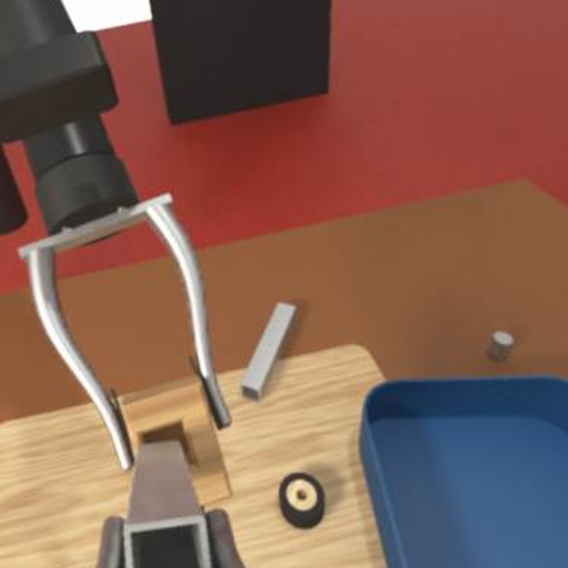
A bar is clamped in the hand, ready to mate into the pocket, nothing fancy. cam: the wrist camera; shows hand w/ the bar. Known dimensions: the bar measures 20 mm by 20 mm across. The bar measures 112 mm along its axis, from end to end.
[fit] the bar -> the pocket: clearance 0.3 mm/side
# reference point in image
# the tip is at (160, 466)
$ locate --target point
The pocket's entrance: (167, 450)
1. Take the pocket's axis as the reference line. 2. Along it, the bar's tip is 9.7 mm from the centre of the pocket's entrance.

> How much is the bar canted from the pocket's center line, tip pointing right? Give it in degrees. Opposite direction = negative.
0
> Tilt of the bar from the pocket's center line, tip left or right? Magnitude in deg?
0°
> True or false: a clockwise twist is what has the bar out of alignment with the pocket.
True
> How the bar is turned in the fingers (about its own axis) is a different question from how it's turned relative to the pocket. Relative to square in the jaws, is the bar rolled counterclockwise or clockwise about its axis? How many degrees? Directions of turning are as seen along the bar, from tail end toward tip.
Counterclockwise, 3°
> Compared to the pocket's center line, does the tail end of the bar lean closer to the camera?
Yes
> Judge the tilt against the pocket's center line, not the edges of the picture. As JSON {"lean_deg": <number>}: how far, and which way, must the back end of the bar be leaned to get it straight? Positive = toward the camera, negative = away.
{"lean_deg": -8}
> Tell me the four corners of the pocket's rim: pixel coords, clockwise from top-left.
(141, 435), (182, 422), (194, 465), (152, 479)
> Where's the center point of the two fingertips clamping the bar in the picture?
(166, 526)
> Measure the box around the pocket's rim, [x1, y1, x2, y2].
[141, 422, 194, 479]
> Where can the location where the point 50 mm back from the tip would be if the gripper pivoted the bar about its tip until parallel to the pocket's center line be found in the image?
(166, 517)
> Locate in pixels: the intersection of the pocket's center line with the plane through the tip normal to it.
(169, 457)
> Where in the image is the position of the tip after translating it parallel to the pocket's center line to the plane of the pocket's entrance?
(159, 458)
